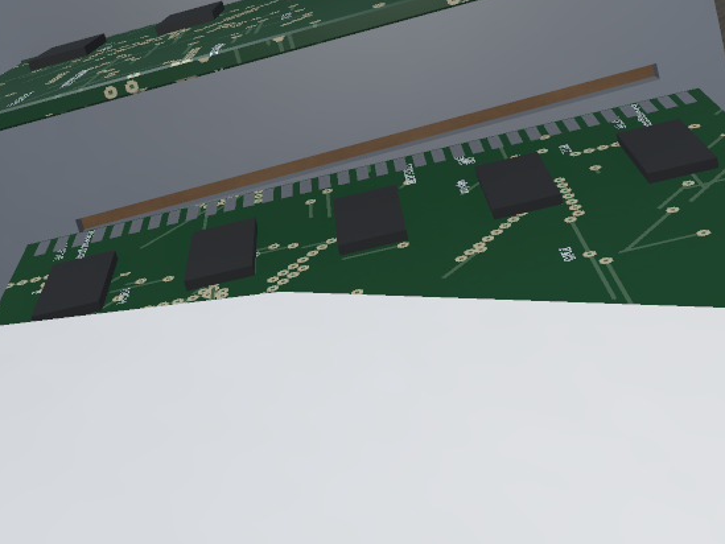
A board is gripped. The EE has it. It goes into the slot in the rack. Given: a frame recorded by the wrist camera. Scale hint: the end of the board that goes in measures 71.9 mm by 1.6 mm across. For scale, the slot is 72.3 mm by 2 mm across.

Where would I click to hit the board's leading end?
[362, 173]
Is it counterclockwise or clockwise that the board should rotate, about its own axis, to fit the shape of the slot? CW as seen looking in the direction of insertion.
Counterclockwise
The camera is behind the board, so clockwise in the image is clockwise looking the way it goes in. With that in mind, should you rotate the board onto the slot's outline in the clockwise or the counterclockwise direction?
Rotate it in the counterclockwise direction.
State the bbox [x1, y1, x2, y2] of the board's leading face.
[41, 90, 686, 254]
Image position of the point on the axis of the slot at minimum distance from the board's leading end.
[367, 190]
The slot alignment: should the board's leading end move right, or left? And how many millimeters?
Right, 0.5 mm
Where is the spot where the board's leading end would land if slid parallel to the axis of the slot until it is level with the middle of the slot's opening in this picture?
[360, 135]
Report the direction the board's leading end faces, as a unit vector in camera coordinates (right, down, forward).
[-0.06, -0.35, 0.94]
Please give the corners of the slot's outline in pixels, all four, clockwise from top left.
[83, 217], [647, 65], [651, 81], [88, 232]
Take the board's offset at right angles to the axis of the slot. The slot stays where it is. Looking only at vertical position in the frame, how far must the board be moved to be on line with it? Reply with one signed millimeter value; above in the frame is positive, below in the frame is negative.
-1.8 mm
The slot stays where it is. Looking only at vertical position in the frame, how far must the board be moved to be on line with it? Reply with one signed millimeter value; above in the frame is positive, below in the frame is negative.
-1.8 mm
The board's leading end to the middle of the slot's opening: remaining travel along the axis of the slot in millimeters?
Hard to tell when looking along the axis: probably 9 to 25 mm. A look from the side would settle it.
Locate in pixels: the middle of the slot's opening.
[364, 150]
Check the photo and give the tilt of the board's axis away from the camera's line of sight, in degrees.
21°
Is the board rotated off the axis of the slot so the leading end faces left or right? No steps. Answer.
Left
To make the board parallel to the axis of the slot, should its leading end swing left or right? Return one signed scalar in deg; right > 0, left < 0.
2
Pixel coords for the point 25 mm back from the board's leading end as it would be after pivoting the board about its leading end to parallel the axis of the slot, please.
[366, 241]
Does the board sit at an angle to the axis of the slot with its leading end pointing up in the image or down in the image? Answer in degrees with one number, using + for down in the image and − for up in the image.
-7
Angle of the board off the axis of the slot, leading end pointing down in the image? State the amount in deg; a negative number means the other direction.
-7
